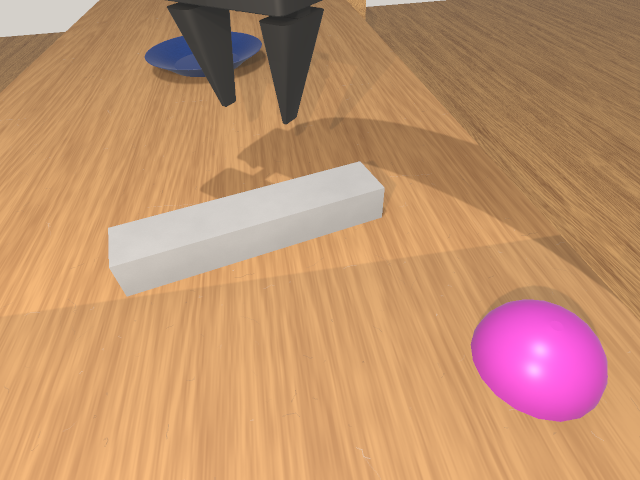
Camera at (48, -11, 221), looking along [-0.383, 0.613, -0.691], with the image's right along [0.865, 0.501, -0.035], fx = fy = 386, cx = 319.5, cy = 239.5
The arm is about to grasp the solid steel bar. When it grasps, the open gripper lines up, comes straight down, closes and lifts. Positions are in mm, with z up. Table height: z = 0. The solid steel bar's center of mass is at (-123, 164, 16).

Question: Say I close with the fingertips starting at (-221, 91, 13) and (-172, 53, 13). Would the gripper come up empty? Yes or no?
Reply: Yes
